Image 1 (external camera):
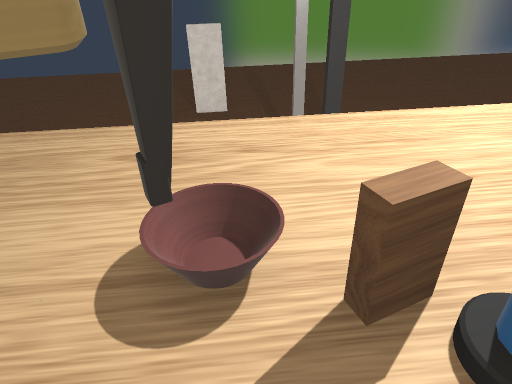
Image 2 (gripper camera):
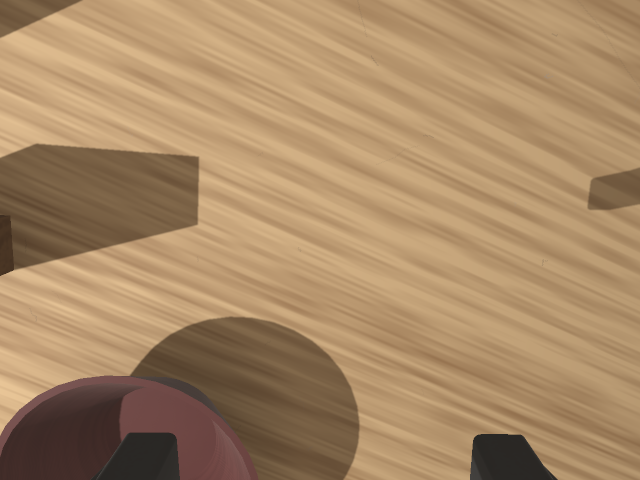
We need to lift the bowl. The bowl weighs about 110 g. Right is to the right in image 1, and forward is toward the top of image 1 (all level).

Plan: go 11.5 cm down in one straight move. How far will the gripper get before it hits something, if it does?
All the way
